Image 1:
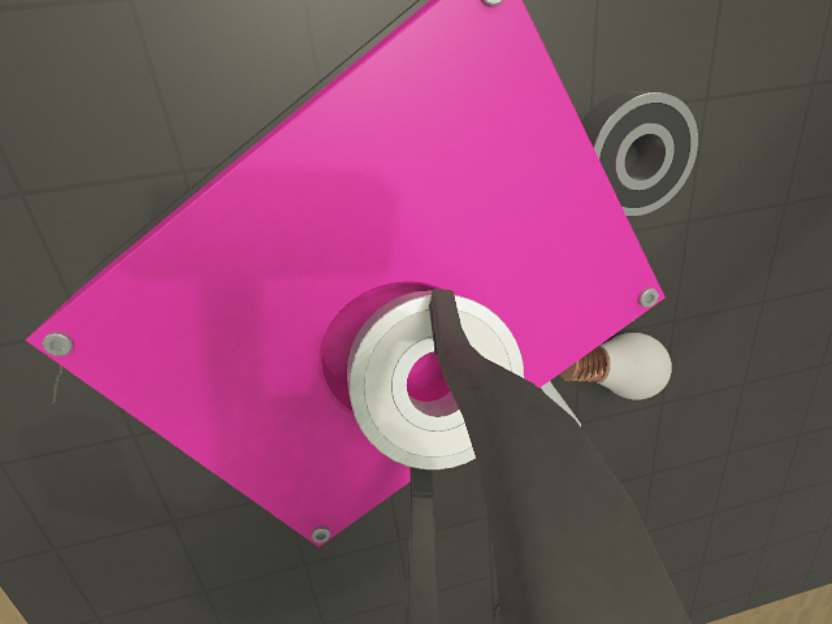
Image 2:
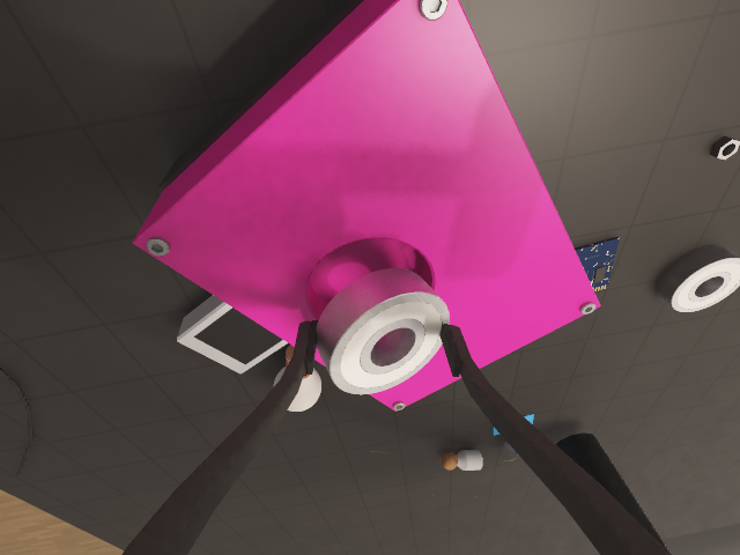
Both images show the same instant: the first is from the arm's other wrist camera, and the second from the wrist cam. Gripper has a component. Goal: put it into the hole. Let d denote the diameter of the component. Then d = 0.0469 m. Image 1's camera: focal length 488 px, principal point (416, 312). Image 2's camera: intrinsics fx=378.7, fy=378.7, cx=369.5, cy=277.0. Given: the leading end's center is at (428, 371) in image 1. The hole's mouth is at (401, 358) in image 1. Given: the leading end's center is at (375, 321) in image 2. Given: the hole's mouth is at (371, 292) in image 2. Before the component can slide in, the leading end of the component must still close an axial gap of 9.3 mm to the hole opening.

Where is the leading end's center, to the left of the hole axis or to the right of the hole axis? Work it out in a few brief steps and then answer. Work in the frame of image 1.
Leading end at (428, 371), hole at (401, 358)
Gap along the axis ≈ 9.3 mm
Pushed straight in, it lands at (421, 355)
Its miss has a component of 18.9 px to the right
Scale that way ≈ 3.29 px/mm
Offset = 18.9 / 3.29 = 5.7 mm
=> right
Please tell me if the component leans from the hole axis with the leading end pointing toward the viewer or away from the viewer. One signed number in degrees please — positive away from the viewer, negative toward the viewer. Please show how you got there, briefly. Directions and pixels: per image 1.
If it were straight, the component would be seen about 35° from end-on
It's seen about 18° from end-on
Its rear end leans 35 - 18 = 17° toward the viewer, so its leading end points away from the viewer
=> 17
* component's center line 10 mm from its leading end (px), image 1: (436, 380)
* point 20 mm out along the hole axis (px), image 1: (416, 395)
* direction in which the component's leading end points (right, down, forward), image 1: [-0.19, -0.11, 0.98]
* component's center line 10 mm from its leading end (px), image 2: (387, 339)
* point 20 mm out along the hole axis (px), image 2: (379, 331)
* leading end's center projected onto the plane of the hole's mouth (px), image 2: (371, 303)
